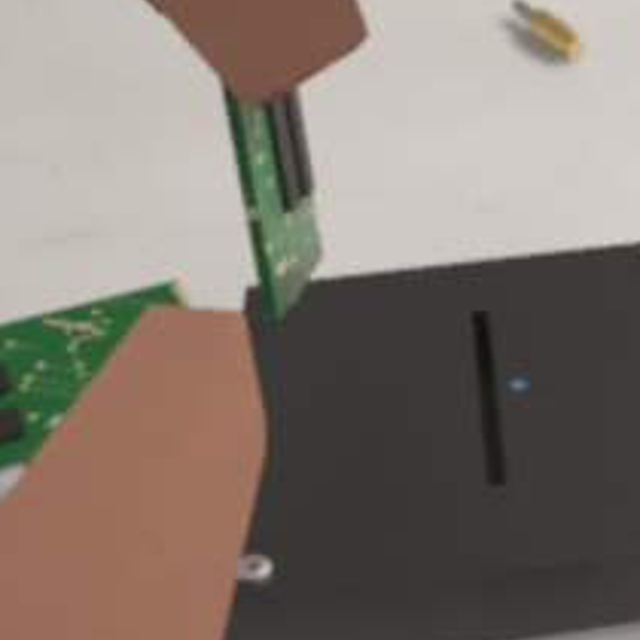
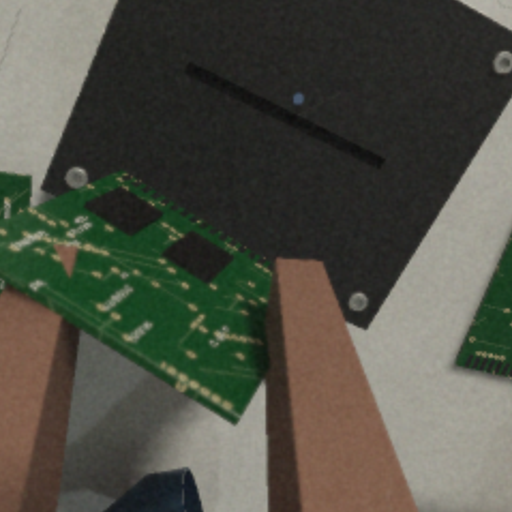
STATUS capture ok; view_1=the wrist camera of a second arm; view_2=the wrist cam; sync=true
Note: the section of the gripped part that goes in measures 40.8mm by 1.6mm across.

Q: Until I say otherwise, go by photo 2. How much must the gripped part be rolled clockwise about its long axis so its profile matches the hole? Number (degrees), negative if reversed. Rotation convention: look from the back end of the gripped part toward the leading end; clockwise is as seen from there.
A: -2
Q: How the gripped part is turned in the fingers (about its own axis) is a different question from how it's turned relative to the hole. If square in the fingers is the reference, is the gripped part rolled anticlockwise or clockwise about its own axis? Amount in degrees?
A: 25° clockwise
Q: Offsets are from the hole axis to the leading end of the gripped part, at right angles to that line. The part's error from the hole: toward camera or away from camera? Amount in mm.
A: Away from camera, 14 mm.
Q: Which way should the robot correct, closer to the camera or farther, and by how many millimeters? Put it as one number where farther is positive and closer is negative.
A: -14 mm
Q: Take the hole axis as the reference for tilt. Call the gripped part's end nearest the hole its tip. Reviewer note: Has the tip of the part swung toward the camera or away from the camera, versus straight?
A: The tip has swung 12° away from the camera.
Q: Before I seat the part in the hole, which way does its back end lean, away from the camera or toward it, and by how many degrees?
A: Toward the camera, by 12 degrees.
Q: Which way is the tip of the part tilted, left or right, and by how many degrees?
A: Right, 15 degrees
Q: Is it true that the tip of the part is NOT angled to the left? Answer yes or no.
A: yes
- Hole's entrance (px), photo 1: [487, 391]
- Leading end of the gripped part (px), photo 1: [298, 287]
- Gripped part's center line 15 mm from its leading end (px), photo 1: [276, 167]
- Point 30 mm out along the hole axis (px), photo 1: [454, 183]
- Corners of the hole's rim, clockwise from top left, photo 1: [470, 312], [488, 310], [507, 483], [487, 486]
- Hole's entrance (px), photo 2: [288, 117]
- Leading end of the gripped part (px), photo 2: [216, 233]
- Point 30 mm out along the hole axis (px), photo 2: [305, 166]
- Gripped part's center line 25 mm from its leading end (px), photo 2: [172, 270]
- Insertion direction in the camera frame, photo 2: [-0.08, -0.46, 0.88]
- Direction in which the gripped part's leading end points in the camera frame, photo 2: [0.21, -0.31, 0.93]
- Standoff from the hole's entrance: 16 mm
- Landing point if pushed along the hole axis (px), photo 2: [215, 203]
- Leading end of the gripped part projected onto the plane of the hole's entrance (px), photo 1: [322, 391]
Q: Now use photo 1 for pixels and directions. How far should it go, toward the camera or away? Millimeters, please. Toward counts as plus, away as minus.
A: +7 mm
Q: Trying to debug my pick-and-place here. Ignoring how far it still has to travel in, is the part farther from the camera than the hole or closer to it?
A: Farther
